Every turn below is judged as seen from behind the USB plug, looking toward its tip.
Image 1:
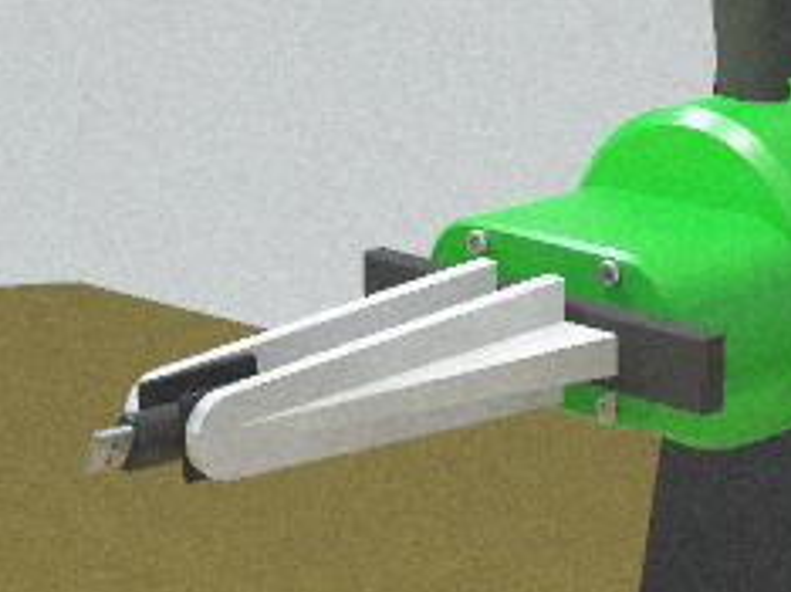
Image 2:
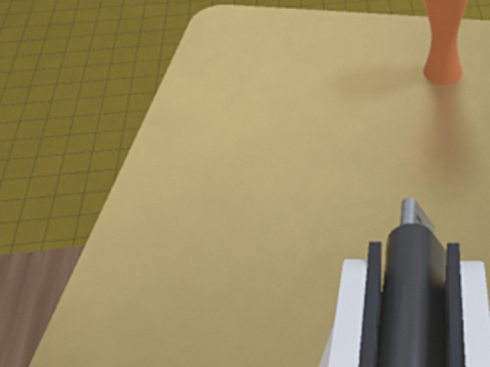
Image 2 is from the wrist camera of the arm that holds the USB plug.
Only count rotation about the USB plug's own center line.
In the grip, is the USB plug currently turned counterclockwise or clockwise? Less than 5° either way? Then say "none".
counterclockwise
